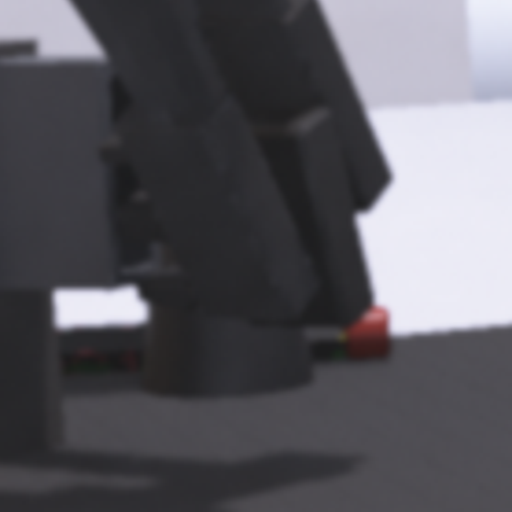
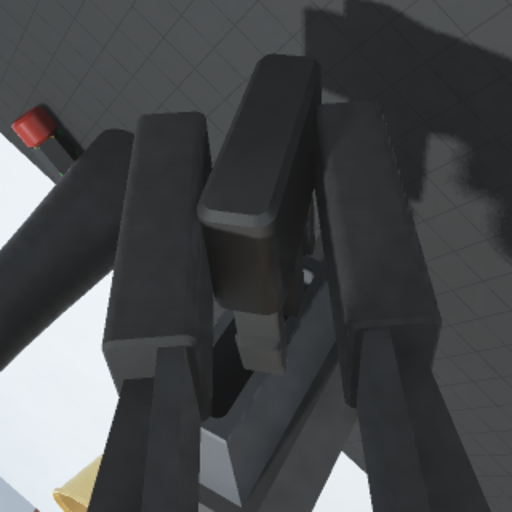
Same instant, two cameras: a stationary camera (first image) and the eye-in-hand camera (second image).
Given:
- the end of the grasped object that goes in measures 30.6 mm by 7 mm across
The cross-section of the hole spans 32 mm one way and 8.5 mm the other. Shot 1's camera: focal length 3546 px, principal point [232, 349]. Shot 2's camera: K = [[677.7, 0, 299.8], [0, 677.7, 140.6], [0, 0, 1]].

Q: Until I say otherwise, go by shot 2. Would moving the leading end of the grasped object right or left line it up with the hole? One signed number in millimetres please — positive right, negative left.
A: -6
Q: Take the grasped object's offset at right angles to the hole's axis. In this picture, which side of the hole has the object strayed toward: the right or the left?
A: It has strayed toward the right.
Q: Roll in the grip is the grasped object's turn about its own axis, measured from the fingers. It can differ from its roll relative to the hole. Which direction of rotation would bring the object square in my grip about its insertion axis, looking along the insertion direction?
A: Counterclockwise
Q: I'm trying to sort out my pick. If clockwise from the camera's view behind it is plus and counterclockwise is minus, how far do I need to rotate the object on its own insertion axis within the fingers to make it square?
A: -16°
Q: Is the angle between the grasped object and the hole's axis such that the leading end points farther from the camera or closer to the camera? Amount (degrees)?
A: 0°
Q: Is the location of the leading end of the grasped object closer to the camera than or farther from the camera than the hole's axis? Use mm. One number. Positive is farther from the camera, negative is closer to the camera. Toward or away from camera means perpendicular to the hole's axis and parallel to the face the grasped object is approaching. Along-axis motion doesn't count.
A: +5
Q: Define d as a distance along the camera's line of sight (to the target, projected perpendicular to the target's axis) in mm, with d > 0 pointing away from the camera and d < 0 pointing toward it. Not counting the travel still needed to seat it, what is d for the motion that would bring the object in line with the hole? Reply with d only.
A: -5
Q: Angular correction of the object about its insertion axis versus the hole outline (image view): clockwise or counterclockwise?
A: clockwise
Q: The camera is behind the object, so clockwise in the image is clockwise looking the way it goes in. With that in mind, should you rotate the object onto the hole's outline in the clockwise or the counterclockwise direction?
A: Rotate it in the clockwise direction.
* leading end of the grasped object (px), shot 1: [130, 217]
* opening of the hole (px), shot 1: [130, 172]
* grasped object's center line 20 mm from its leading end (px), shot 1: [230, 218]
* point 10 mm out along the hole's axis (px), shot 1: [180, 172]
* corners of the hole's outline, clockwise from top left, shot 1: [108, 75], [140, 70], [153, 267], [121, 274]
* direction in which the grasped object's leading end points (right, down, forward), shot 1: [-0.81, -0.03, 0.59]
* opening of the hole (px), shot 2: [252, 329]
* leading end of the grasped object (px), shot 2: [281, 301]
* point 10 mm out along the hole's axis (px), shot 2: [247, 295]
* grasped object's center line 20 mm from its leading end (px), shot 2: [274, 226]
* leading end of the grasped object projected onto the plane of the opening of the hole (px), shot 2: [282, 303]
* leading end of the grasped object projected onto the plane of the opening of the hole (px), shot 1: [126, 217]
